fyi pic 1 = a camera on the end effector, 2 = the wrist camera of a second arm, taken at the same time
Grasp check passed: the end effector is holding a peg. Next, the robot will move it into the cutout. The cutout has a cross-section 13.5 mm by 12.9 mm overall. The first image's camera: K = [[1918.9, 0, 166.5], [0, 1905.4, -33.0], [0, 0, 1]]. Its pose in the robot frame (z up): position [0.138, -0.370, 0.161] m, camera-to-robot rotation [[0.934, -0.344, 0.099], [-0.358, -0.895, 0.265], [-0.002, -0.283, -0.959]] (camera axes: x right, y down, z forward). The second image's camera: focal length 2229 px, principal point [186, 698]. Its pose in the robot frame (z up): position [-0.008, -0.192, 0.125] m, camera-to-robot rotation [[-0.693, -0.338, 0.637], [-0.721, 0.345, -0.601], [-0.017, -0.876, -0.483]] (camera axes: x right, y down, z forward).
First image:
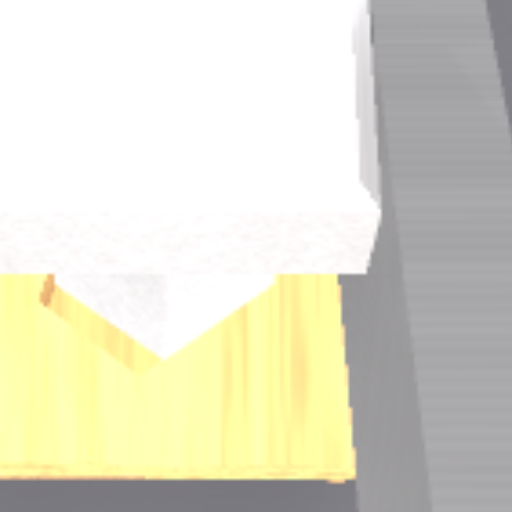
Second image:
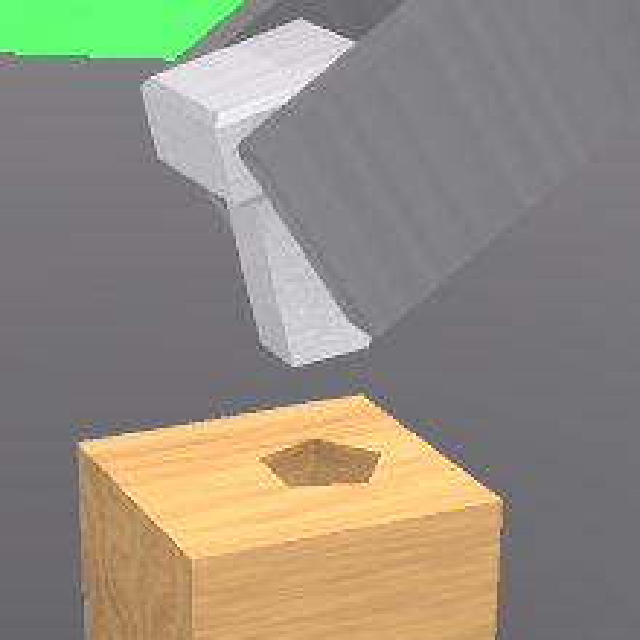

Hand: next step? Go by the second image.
Tilt the peg's top 13° right and 6° farther from the camera, pivoting on its tip. Move the peg 2 mm closer to the camera. Then slide it straight in.
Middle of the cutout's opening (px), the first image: [140, 268]
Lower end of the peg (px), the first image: [164, 251]
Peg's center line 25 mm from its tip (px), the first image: [167, 59]
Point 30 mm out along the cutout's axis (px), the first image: [130, 192]
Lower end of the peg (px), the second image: [323, 335]
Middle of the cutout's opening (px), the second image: [322, 463]
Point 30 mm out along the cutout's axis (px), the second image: [326, 186]
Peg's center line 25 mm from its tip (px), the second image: [271, 108]
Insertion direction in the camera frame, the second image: [0.02, 0.88, 0.48]
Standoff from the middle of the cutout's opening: 14 mm
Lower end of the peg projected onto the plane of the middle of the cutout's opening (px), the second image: [321, 457]
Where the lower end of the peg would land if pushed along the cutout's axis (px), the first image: [164, 279]
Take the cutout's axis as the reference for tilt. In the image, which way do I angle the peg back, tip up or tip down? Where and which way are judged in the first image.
Tip up
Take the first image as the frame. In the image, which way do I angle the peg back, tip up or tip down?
Tip up
